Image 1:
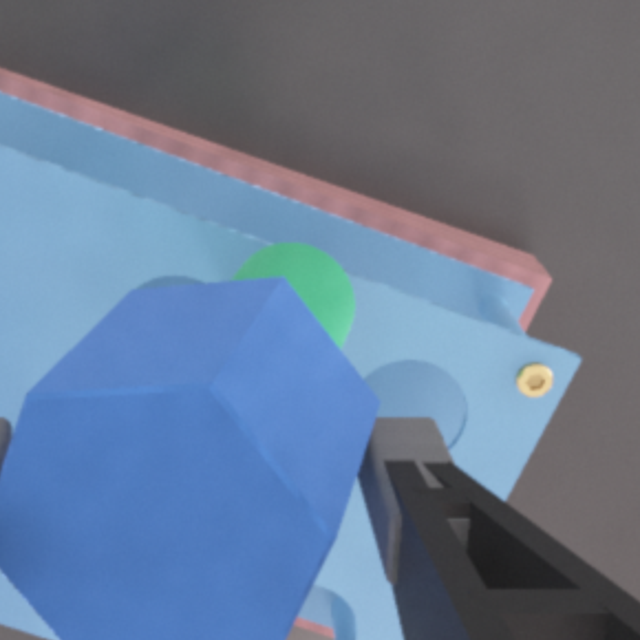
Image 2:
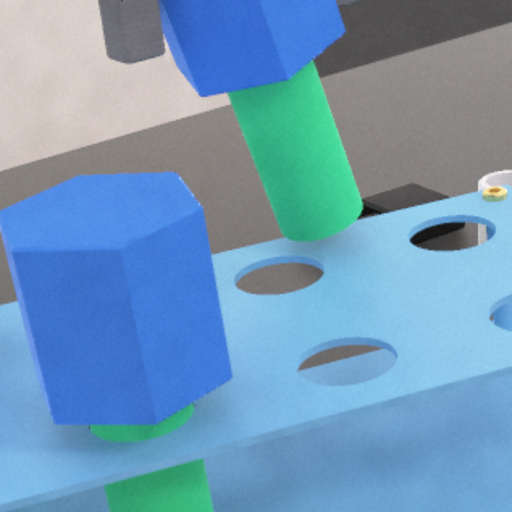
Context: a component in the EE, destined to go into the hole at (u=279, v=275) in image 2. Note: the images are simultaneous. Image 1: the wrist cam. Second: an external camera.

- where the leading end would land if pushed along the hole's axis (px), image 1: (290, 291)
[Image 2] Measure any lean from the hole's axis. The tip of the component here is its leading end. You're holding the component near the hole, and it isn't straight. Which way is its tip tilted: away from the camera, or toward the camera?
away
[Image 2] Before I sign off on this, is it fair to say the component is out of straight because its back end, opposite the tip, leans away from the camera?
No
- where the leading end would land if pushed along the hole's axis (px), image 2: (324, 238)
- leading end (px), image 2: (321, 216)
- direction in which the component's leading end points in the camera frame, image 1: [0.27, -0.38, 0.88]
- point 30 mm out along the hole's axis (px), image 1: (164, 414)
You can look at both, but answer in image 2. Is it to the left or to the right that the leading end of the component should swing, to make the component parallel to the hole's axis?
left
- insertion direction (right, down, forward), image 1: [0.04, -0.40, 0.91]
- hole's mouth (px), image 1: (175, 333)
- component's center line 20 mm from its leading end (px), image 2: (291, 136)
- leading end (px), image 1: (292, 303)
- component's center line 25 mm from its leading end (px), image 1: (255, 364)
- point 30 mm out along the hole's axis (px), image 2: (258, 136)
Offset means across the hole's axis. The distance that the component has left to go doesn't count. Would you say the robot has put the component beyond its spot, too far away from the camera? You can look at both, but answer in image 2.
Yes
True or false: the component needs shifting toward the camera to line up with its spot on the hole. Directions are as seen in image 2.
True
